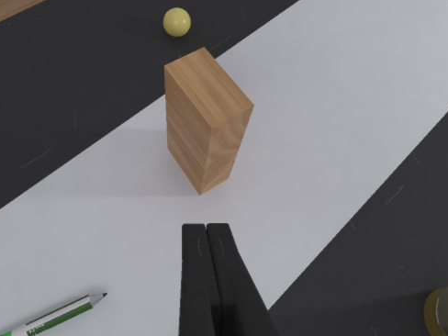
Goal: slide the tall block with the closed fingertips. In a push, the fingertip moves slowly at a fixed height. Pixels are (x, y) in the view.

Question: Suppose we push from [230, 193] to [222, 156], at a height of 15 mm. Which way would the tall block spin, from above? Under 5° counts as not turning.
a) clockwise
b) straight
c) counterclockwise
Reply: c
